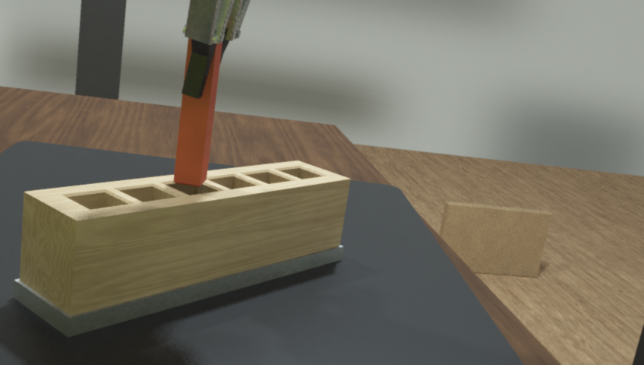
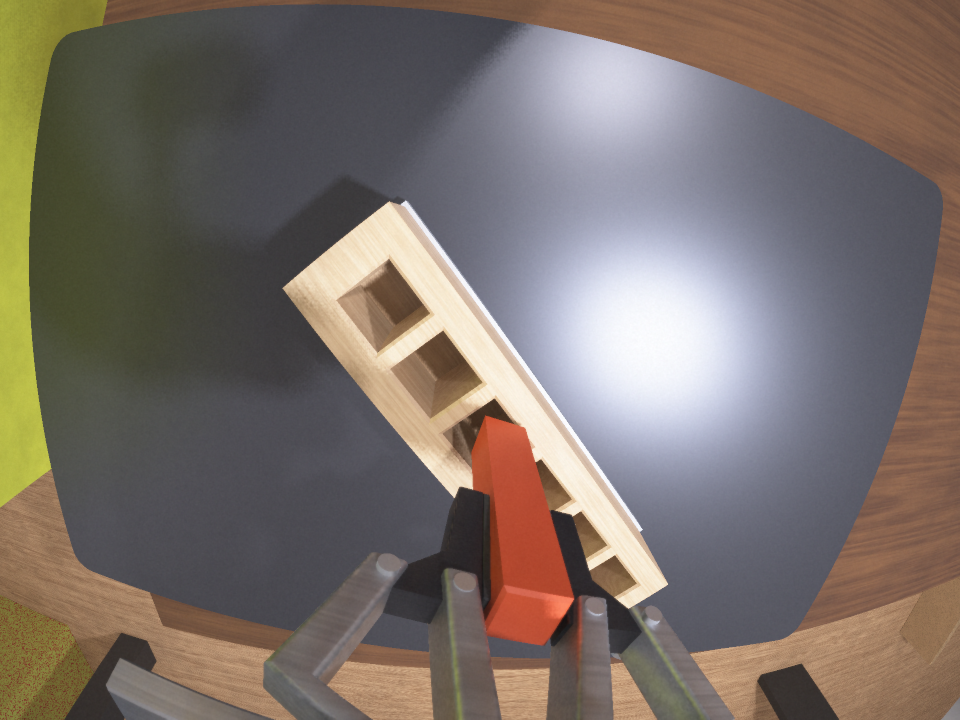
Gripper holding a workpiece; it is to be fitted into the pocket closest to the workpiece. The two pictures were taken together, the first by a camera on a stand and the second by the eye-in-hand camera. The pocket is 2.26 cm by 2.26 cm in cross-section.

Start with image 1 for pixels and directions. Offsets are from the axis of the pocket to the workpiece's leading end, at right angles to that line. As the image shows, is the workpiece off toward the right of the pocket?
No
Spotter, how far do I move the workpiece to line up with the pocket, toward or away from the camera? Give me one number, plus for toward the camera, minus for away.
+3.7 mm
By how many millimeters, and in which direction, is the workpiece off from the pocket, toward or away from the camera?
3.7 mm away from the camera
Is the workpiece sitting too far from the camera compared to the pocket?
Yes
